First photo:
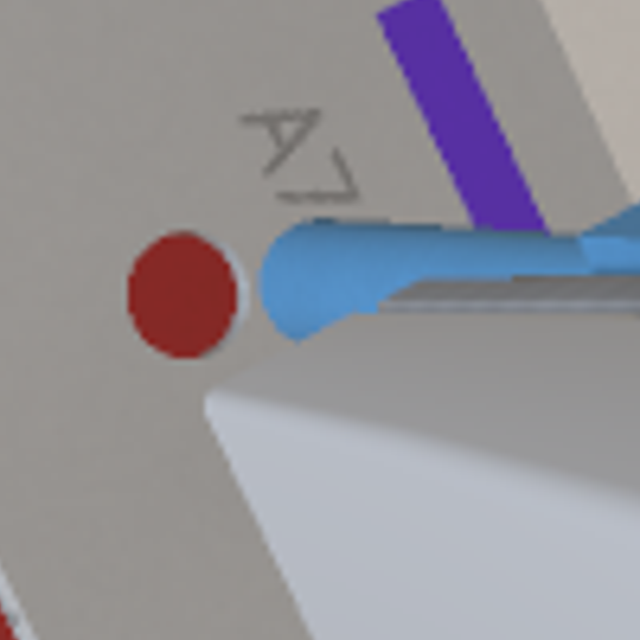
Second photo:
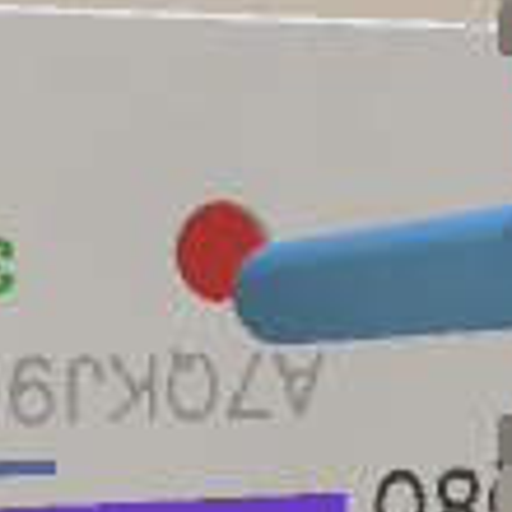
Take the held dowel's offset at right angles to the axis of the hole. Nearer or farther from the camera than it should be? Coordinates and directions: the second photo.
nearer
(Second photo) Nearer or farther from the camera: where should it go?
farther
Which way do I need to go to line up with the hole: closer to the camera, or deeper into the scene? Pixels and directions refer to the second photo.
Deeper into the scene.
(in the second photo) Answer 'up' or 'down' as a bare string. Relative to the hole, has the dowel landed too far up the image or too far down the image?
down
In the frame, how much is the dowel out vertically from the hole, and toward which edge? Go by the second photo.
2.4 mm, toward the bottom edge
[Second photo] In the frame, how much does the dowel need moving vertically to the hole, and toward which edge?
2.4 mm, toward the top edge
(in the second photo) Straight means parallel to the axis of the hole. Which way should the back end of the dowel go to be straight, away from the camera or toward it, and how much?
Away from the camera, 3 degrees.
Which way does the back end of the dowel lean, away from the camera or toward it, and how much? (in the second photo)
Toward the camera, 3 degrees.
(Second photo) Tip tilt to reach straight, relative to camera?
3° toward the camera.
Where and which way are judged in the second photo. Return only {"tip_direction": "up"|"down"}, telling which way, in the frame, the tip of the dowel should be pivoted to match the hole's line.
{"tip_direction": "up"}
